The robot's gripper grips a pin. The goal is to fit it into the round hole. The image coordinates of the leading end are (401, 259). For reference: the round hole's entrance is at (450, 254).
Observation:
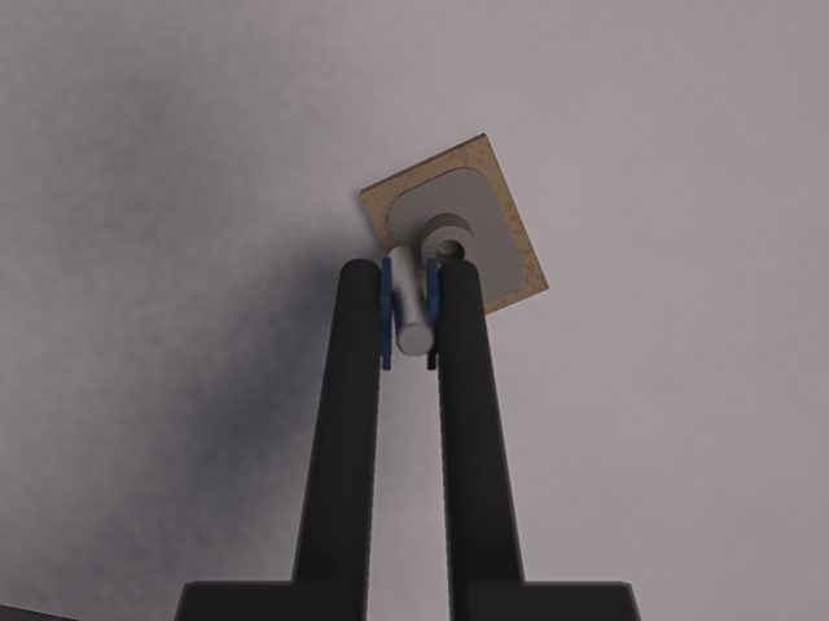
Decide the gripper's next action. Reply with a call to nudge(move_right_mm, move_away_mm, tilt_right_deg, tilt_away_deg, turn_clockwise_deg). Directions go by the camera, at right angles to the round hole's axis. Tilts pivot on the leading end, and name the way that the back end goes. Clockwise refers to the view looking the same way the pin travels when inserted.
nudge(13.7, 0.2, -3, -2, 0)

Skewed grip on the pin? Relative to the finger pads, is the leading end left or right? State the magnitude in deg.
left, 4°

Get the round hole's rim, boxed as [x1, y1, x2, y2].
[435, 240, 464, 268]

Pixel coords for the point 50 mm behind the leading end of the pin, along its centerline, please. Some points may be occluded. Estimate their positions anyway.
(413, 329)

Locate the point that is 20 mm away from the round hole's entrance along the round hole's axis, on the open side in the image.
(454, 275)

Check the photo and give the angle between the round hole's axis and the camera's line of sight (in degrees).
16°

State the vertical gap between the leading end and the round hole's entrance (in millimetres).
1 mm

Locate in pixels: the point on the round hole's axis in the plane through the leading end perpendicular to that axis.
(450, 255)

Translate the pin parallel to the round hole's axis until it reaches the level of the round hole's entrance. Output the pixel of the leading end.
(401, 257)

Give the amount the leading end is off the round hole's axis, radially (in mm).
14 mm
